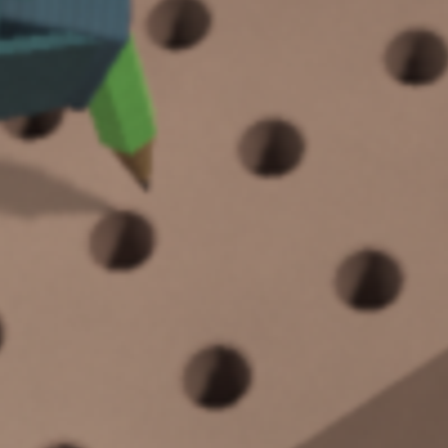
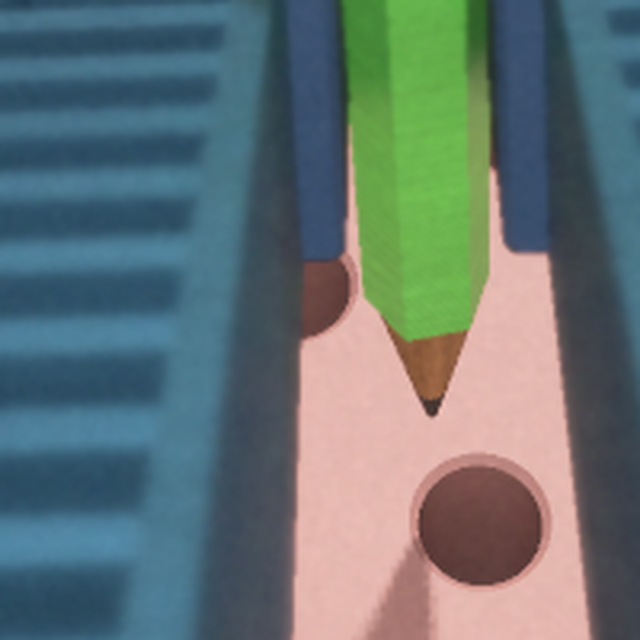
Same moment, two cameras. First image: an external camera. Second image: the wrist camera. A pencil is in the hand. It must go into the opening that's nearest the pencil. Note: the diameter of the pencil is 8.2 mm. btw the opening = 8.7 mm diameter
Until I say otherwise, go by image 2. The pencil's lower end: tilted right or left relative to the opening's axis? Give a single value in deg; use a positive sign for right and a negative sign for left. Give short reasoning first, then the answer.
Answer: Lower end at (432, 412)
30 mm back along its center line: (422, 172)
If it were straight, that would be at (429, 159)
The difference has a component of 7.3 px left
At about 16.7 px/mm, that's 7.3 / 16.7 = 0.4 mm
Its upper end leans asin(0.4 / 30) = 1° that way, so its lower end points right
=> 1
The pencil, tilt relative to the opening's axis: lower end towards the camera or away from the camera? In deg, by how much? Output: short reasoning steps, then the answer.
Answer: Lower end at (432, 412)
30 mm back along its center line: (422, 172)
If it were straight, that would be at (429, 159)
The difference has a component of 13.5 px towards the camera
At about 14.22 px/mm, that's 13.5 / 14.22 = 0.9 mm
Its upper end leans asin(0.9 / 30) = 2° that way, so its lower end points away from the camera
=> 2 deg away
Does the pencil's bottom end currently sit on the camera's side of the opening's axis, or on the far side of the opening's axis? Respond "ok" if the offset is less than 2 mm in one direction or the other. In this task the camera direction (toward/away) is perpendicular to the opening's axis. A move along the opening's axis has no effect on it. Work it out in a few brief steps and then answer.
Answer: Image 2: lower end at (432, 412), opening at (480, 520)
Image 1: lower end at (146, 189), opening at (121, 238)
Let g be the gap along the axis, d the offset away from image 2's camera, and s the offset to the right in image 2
s ≈ -3.4 mm
In image 2 it looks 6.8 mm out along the axis: 0.44 g + 0.9 d + 0.02 s = 6.8
In image 1 it looks 5.1 mm out along the axis: 0.45 g - 0.31 d - 0.84 s = 5.1
Solving: g = 7.7 mm, d = 3.9 mm
=> far side
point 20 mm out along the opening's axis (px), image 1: (102, 168)
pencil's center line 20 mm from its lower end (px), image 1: (123, 113)
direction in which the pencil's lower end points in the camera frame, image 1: [0.12, 0.60, 0.79]
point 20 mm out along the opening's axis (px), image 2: (483, 371)
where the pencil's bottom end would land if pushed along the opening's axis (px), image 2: (432, 467)
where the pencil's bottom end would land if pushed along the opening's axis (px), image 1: (153, 216)
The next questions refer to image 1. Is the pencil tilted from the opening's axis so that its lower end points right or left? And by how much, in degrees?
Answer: 1 deg right
